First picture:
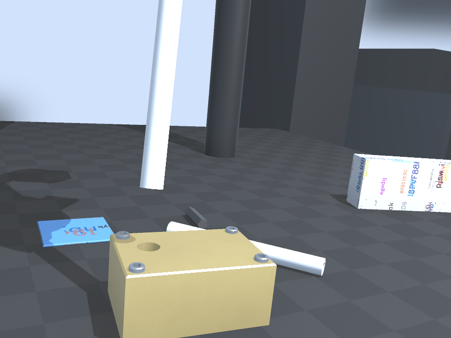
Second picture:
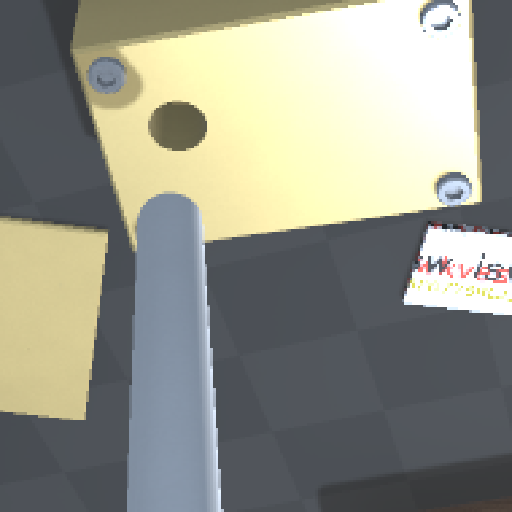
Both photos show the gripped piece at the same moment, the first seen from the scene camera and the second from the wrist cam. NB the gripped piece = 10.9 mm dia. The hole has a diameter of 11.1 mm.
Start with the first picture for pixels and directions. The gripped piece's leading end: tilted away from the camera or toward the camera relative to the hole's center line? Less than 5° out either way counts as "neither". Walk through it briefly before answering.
If it were straight, the gripped piece would be seen about 75° from end-on
It's seen about 86° from end-on
Its rear end leans 86 - 75 = 11° away from the camera, so its leading end points toward the camera
So: toward
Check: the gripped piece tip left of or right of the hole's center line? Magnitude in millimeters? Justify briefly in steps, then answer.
Leading end at [151, 188], hole at [148, 246]
Gap along the axis ≈ 29.2 mm
Pushed straight in, it lands at [147, 246]
Its miss has a component of 0.8 px left
Scale that way ≈ 2.1 px/mm
Offset = 0.8 / 2.1 = 0.4 mm
So: left, 0.4 mm
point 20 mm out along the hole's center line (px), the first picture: [151, 207]
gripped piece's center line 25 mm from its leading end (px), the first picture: [156, 135]
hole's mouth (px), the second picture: [177, 126]
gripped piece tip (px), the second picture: [170, 221]
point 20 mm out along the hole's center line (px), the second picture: [174, 191]
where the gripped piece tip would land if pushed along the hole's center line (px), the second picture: [176, 123]
